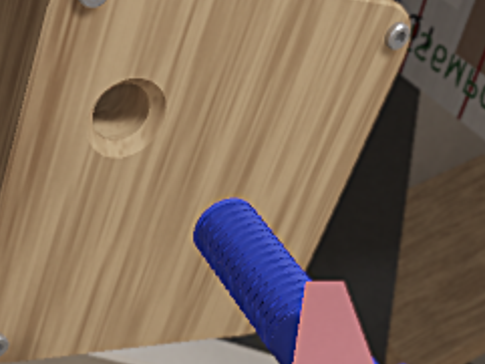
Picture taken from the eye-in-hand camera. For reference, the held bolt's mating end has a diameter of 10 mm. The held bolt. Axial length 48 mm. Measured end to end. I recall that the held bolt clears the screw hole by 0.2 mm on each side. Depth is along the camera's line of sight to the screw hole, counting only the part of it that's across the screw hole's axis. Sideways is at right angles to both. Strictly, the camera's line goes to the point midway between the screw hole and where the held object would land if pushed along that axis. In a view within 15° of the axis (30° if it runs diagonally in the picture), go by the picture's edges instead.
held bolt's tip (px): (223, 225)
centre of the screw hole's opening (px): (127, 118)
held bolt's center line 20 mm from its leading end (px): (289, 313)
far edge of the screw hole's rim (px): (143, 136)
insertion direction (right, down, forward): [-0.55, -0.63, 0.54]
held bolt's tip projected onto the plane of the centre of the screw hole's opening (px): (118, 112)
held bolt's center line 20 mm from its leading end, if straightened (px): (304, 312)
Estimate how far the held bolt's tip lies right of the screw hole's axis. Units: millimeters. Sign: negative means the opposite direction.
-0.3
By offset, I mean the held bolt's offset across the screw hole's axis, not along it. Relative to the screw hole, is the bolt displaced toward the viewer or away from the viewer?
Toward the viewer
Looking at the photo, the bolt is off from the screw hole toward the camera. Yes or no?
Yes
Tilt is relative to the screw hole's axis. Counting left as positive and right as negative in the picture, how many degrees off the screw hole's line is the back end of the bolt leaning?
4°
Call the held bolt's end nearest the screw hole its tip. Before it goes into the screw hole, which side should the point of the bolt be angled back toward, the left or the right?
It should be angled back toward the left.
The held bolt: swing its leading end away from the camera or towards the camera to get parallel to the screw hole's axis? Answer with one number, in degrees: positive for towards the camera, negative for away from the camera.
+6
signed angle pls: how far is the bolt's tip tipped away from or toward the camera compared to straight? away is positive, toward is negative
+6°
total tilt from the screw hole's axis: 7 degrees
